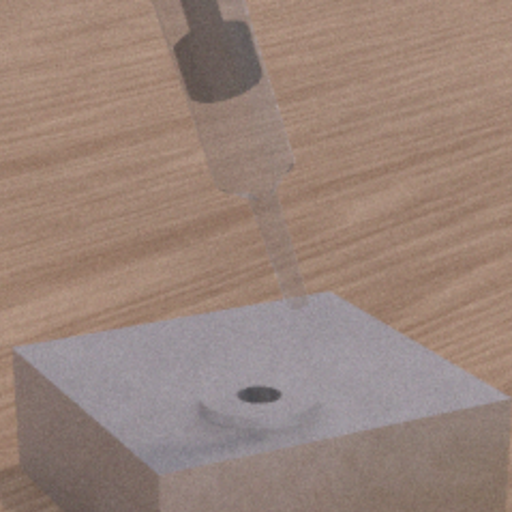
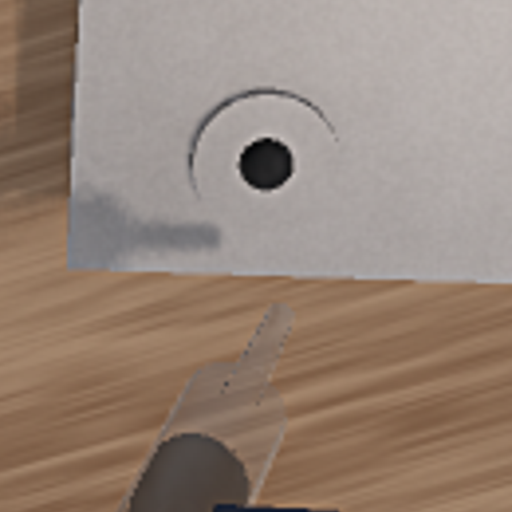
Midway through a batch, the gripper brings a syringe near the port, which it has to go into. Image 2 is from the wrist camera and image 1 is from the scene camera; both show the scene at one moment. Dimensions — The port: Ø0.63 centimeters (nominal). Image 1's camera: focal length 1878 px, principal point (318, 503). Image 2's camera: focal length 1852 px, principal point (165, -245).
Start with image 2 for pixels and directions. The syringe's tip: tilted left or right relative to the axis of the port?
right
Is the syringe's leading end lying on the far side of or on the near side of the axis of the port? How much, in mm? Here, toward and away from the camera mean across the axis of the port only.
9.6 mm to the far side
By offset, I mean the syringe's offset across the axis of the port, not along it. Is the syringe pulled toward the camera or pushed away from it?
pushed
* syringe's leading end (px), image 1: (298, 303)
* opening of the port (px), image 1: (259, 394)
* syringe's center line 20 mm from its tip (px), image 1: (253, 168)
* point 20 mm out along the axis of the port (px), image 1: (258, 254)
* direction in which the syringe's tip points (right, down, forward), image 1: [0.27, 0.77, 0.57]
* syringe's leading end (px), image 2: (281, 315)
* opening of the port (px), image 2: (266, 164)
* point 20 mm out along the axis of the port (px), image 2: (286, 243)
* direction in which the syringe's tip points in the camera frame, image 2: [0.29, -0.19, 0.94]
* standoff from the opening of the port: 16.2 mm
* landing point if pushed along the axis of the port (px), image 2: (265, 246)
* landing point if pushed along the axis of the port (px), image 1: (297, 418)
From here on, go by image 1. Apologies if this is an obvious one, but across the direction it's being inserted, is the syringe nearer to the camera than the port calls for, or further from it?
nearer
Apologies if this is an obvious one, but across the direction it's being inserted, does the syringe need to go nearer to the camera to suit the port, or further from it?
further
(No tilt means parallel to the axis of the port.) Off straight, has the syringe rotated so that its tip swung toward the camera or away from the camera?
Away from the camera
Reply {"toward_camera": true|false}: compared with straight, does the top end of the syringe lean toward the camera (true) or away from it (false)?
{"toward_camera": true}
